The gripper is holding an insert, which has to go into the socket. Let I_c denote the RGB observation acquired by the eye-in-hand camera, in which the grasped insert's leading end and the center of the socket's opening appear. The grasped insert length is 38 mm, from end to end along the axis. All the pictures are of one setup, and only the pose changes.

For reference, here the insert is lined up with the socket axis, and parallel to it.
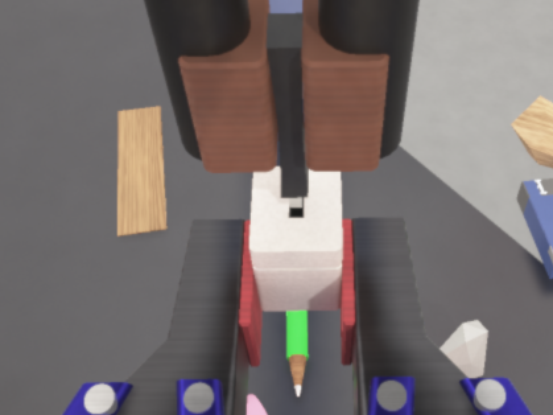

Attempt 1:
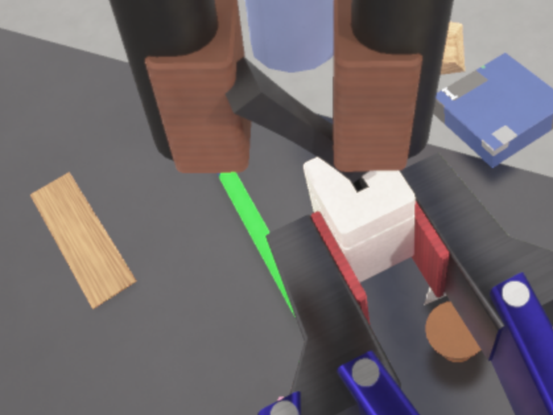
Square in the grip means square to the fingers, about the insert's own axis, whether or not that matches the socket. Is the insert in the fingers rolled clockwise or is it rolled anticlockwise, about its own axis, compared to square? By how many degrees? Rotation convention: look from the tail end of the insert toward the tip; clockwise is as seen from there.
Anticlockwise, 26°

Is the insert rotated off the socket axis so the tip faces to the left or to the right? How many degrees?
Right, 23°

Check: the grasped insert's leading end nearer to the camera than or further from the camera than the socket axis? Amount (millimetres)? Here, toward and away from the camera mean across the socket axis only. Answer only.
Nearer, 4.9 mm

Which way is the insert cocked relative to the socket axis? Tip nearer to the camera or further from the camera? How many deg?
Further, 12°
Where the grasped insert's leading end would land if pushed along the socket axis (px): (371, 203)
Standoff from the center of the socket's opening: 11.8 mm

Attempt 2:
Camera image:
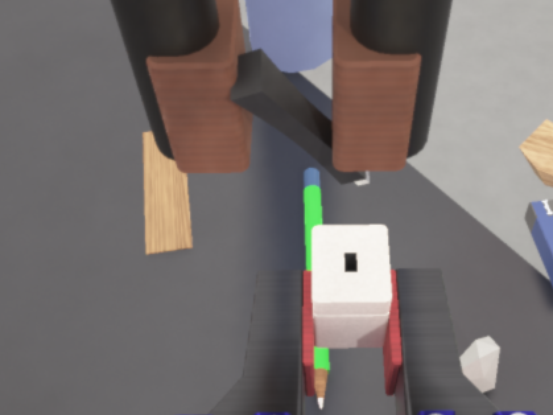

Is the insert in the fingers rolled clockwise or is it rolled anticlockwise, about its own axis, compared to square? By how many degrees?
Anticlockwise, 3°

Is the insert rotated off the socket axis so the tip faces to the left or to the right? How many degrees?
Right, 24°

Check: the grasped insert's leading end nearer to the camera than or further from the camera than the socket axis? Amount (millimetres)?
Further, 1.5 mm

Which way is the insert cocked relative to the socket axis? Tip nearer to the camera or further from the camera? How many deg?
Further, 16°
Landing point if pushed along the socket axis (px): (358, 255)
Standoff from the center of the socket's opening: 28.6 mm

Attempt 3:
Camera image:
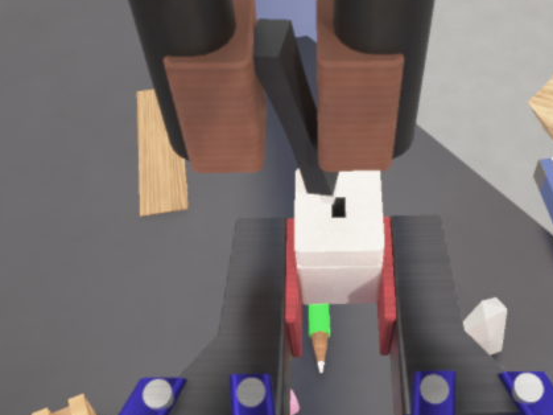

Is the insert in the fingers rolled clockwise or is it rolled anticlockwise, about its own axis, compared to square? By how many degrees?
Clockwise, 15°

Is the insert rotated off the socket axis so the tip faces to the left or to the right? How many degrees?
Right, 11°

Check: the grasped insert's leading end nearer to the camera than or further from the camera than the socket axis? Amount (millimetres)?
Nearer, 1.5 mm

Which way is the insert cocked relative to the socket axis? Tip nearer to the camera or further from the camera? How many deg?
0°
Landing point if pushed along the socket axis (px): (330, 215)
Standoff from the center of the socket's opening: 7.2 mm
